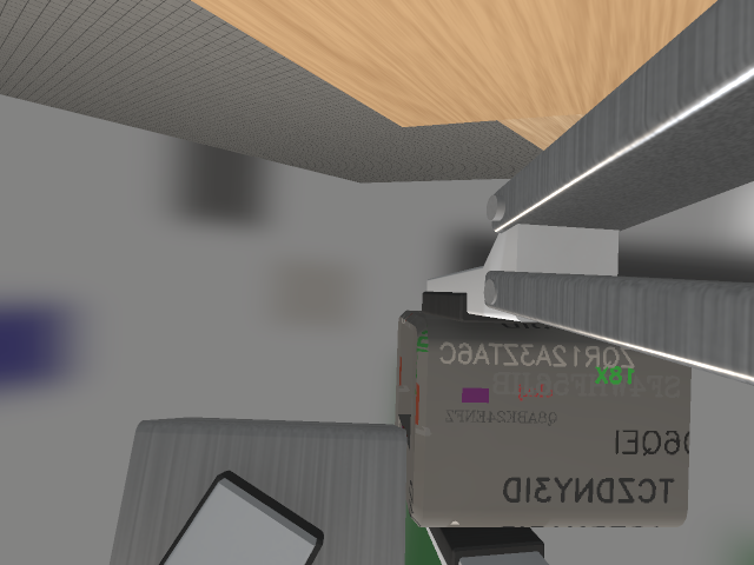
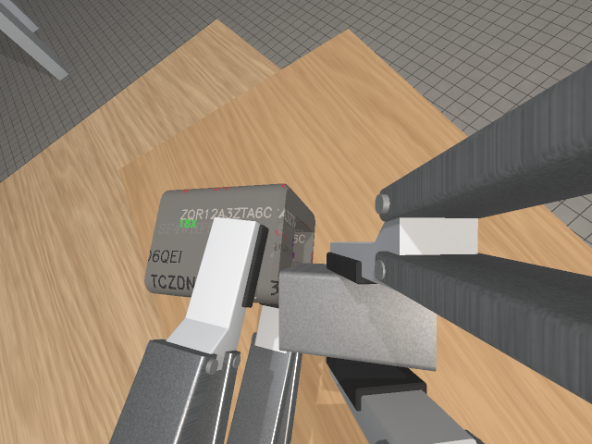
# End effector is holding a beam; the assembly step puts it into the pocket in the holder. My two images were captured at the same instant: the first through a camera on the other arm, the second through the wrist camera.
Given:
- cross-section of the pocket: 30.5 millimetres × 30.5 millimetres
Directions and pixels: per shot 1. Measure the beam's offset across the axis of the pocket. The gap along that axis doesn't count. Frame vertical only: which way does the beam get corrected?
Toward the top

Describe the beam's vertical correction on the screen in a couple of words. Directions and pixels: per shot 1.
Move it up

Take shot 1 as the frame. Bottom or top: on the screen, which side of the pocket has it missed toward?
bottom

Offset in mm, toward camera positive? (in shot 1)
16 mm

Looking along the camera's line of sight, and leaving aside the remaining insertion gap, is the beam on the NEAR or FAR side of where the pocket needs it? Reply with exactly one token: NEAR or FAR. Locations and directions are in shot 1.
NEAR

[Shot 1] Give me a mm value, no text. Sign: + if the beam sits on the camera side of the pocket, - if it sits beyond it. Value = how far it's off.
16
